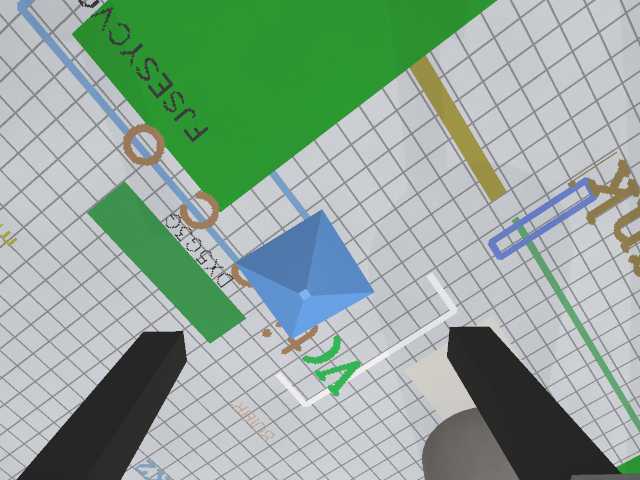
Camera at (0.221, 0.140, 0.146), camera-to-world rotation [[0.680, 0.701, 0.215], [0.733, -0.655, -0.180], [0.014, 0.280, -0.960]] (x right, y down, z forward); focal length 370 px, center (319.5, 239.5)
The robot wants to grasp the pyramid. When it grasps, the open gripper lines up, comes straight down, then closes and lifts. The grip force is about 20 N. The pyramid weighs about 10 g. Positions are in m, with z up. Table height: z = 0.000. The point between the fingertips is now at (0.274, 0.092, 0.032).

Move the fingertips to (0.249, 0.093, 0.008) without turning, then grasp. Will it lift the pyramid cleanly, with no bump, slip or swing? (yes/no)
no
